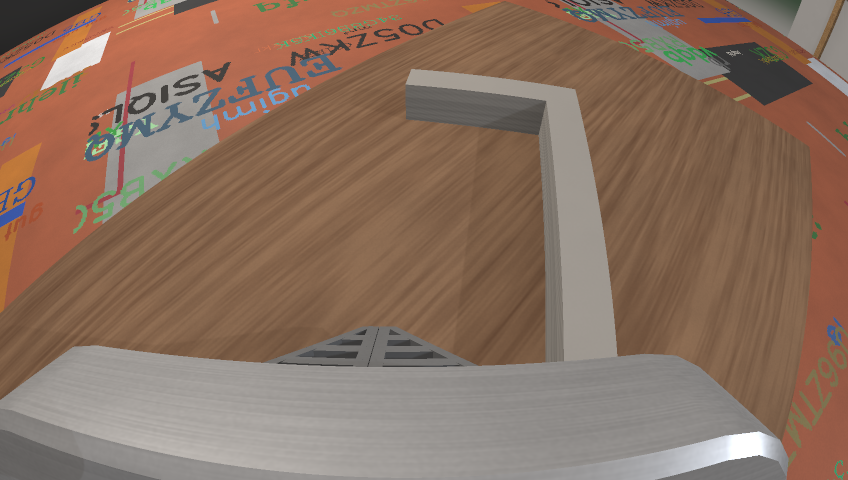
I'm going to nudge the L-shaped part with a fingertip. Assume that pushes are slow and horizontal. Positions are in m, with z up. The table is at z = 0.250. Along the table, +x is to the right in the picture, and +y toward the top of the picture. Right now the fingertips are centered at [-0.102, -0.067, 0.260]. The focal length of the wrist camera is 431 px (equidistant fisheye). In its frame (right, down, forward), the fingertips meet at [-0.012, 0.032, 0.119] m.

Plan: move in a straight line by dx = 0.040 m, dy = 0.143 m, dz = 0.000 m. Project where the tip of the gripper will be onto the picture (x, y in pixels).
[477, 86]

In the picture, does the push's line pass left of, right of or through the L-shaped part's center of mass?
Left of it

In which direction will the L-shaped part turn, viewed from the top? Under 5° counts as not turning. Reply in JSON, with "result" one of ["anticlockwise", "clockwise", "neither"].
{"result": "clockwise"}
